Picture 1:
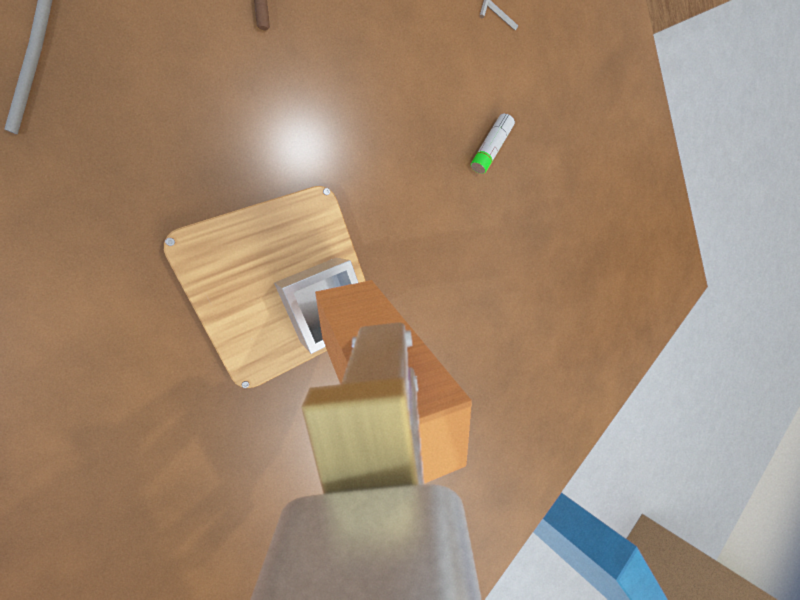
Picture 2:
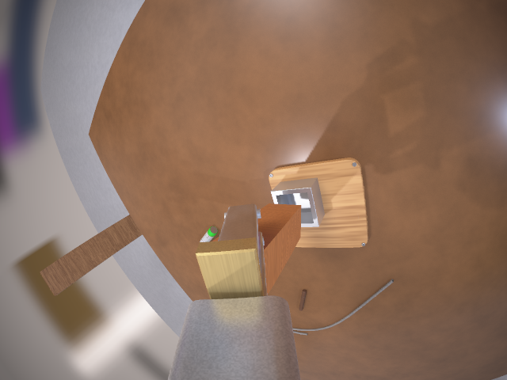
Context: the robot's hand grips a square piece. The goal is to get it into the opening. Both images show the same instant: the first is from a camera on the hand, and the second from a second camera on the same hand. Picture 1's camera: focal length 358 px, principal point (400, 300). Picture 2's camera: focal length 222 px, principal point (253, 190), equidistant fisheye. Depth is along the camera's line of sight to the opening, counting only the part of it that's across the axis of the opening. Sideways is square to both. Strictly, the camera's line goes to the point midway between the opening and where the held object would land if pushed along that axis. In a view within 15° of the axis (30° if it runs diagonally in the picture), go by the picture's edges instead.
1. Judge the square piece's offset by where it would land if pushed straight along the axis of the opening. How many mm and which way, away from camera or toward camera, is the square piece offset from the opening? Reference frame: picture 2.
3 mm away from the camera.

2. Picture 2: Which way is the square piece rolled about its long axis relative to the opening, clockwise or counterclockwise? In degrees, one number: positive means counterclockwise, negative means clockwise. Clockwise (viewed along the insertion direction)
-10

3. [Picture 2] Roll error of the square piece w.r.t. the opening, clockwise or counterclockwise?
clockwise

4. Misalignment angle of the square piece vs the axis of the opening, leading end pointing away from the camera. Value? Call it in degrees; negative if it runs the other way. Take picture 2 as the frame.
16

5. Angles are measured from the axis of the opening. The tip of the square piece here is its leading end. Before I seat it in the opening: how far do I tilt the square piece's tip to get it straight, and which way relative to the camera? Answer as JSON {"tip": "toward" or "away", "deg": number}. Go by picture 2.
{"tip": "toward", "deg": 16}

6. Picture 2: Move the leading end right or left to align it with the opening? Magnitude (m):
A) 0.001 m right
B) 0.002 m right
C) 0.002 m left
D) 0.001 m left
B

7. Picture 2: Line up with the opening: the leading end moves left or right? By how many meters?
0.002 m right

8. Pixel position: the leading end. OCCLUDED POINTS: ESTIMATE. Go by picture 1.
(346, 309)

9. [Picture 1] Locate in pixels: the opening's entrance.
(330, 306)

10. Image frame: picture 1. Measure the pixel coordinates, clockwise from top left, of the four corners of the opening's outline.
(293, 292), (346, 270), (364, 319), (315, 344)

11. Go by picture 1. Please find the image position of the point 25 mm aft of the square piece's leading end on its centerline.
(359, 331)

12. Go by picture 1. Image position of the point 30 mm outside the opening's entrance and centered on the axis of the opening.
(348, 316)

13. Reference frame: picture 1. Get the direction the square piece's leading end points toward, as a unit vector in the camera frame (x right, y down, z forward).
[-0.38, -0.43, 0.82]

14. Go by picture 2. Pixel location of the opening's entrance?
(294, 209)

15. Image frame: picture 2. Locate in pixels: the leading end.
(285, 220)

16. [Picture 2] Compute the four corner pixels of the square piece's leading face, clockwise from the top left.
(270, 204), (300, 206), (299, 235), (270, 233)

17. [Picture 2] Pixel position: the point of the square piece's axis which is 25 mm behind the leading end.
(277, 228)

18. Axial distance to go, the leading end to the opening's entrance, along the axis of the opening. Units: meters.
0.021 m

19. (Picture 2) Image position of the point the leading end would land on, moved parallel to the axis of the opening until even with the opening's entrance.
(292, 210)

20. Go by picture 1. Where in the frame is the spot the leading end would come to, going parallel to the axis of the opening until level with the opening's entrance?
(334, 303)

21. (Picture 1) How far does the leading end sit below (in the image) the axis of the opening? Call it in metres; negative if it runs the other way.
-0.003

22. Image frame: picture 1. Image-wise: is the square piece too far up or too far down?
Too far up

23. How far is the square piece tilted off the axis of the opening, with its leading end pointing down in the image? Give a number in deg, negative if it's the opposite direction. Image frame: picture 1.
-16

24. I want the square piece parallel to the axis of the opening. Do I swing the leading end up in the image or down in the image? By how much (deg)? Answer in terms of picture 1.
16° down
